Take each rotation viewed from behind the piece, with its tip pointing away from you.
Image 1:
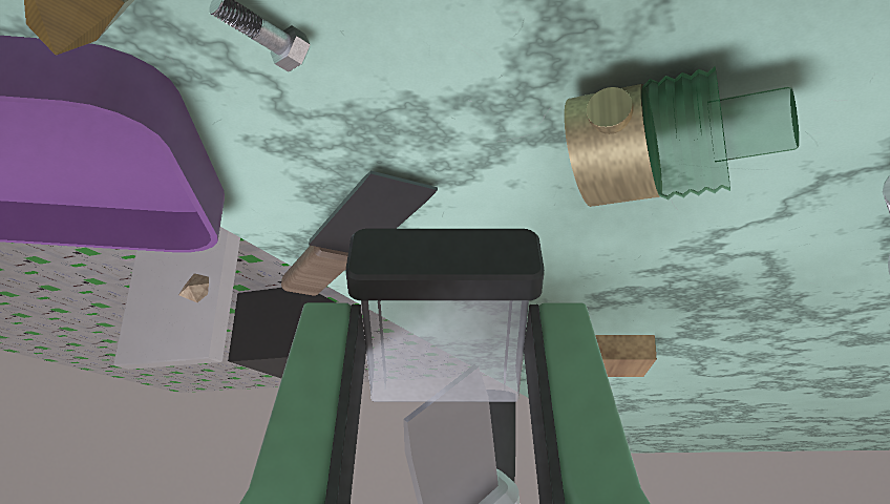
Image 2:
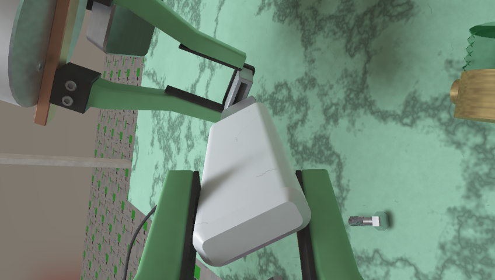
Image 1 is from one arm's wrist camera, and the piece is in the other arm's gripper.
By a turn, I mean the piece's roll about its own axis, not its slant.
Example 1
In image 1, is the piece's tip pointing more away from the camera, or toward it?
Toward

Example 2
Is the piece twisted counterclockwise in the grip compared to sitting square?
Yes

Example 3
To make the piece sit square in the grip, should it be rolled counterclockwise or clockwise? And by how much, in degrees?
27° clockwise
